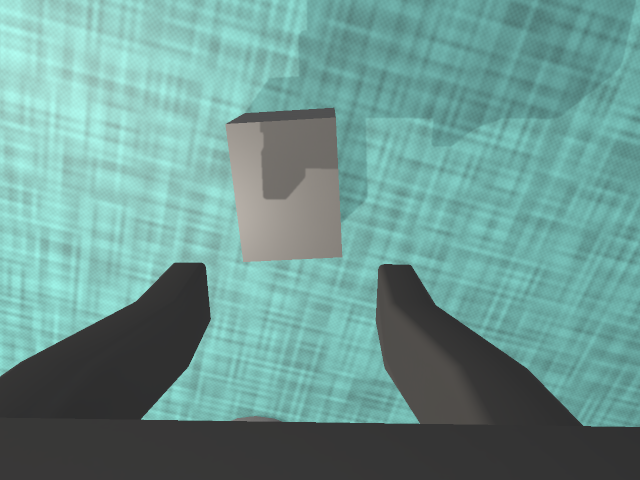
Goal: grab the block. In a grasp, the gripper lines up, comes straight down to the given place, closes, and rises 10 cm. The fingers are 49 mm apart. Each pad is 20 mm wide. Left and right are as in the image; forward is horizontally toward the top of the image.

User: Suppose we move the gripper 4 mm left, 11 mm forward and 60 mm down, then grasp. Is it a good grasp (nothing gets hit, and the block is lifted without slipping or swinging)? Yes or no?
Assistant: No

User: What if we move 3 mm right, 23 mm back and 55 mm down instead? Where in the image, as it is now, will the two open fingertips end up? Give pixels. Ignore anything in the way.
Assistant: (251, 282) and (367, 283)

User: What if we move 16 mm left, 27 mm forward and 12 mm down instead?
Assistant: (157, 192) and (322, 193)

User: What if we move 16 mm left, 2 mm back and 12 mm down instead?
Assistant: (169, 280) and (323, 282)

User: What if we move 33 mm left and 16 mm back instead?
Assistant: (105, 338) and (265, 340)

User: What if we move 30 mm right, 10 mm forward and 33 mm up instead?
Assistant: (304, 324) and (534, 326)

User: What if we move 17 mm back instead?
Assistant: (213, 343) and (374, 345)

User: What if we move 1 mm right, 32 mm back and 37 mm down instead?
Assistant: (240, 324) and (365, 325)
